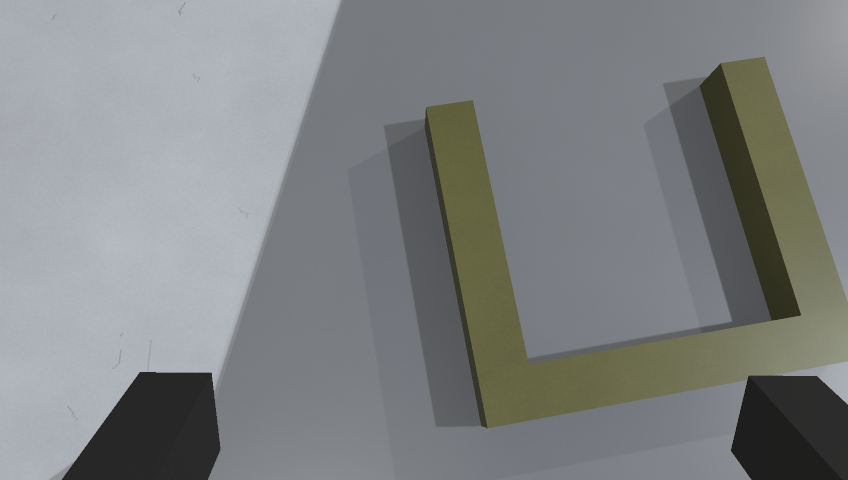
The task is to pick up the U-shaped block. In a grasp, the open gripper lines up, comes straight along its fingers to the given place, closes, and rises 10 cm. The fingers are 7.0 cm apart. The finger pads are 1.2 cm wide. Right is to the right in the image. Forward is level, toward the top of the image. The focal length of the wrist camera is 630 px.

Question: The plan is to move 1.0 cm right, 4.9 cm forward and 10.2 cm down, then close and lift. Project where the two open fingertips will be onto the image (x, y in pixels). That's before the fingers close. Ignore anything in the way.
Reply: [359, 238] and [583, 241]

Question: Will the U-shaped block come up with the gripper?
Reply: No

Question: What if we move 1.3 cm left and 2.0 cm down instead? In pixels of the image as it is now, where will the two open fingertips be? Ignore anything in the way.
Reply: [173, 403] and [596, 405]

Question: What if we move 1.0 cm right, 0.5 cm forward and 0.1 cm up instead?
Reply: [294, 364] and [805, 367]

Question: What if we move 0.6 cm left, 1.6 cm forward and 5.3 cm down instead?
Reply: [267, 325] and [580, 328]

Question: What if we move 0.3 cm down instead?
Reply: [226, 404] and [721, 406]

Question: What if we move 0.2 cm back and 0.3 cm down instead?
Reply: [224, 421] and [724, 423]

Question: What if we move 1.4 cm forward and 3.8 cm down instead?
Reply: [281, 328] and [631, 330]

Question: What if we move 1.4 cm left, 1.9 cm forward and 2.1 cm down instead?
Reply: [182, 289] and [584, 292]
